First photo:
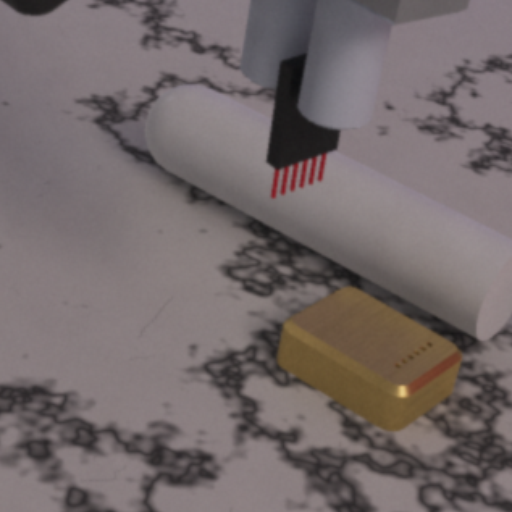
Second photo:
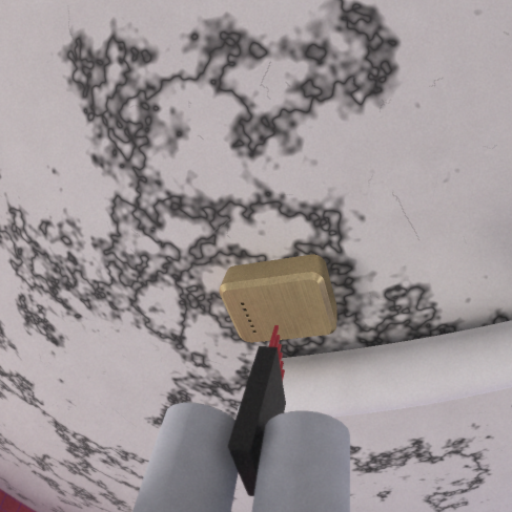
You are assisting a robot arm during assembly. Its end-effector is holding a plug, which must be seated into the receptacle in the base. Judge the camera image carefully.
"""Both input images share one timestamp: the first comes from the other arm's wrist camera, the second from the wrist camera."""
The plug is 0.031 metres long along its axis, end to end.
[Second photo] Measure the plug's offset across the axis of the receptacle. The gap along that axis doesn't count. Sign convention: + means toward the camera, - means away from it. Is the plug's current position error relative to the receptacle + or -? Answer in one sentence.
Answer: The error is +.
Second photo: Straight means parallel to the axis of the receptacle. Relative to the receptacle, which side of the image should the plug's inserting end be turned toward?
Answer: Left
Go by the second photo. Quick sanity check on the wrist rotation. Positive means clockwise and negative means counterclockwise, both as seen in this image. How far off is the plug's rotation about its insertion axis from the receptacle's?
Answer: 10°
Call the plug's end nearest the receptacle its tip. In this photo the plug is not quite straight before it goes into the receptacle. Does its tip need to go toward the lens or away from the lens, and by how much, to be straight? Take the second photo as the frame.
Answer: Toward the lens, 3°
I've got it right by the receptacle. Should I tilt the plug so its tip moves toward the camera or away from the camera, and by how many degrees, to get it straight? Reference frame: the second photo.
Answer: Tip toward the camera, 3°
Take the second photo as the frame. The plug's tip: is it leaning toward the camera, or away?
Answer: away
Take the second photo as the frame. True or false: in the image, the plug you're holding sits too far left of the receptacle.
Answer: False
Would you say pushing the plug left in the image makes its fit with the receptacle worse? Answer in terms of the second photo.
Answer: No
